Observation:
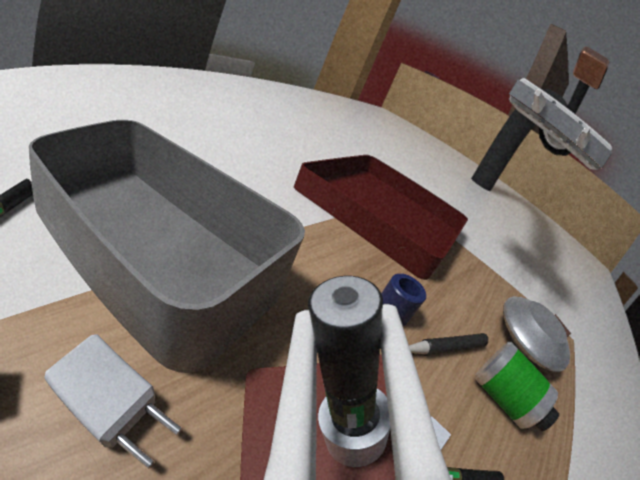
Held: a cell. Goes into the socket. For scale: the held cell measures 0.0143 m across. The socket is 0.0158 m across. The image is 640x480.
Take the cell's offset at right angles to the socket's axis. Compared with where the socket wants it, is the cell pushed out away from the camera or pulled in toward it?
Pushed out
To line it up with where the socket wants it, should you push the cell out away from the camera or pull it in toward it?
Pull in
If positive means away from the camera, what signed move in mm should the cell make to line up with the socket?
-1 mm
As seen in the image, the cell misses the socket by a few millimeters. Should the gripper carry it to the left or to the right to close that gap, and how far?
To the right, 1 mm
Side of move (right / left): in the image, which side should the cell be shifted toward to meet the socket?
Right
